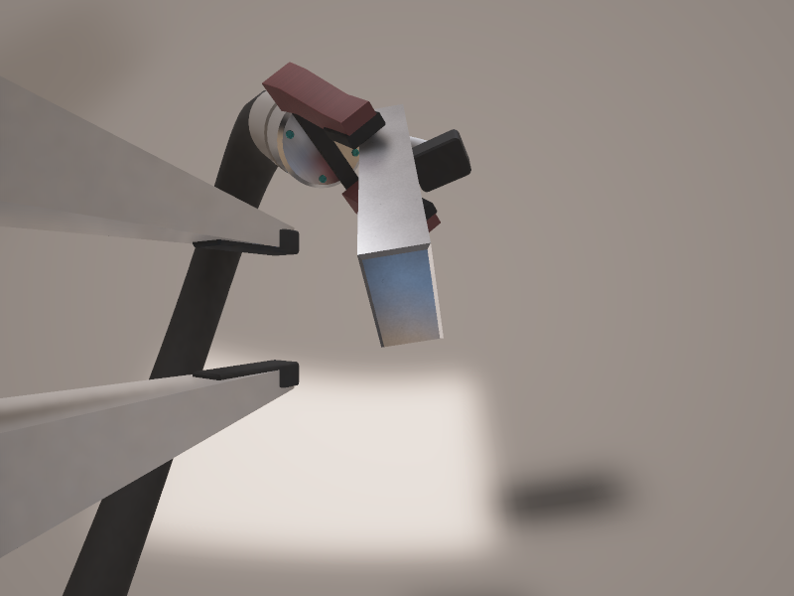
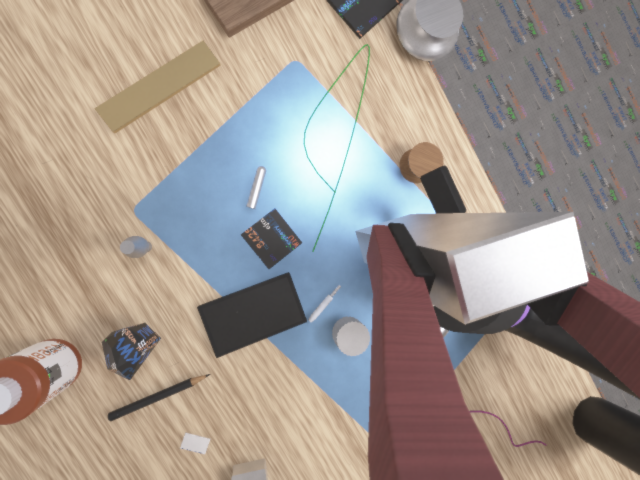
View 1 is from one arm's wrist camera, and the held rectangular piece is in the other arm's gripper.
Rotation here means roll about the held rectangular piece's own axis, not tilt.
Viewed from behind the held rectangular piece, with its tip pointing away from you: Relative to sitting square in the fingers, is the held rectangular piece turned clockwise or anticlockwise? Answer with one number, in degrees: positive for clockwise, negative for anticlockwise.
-21
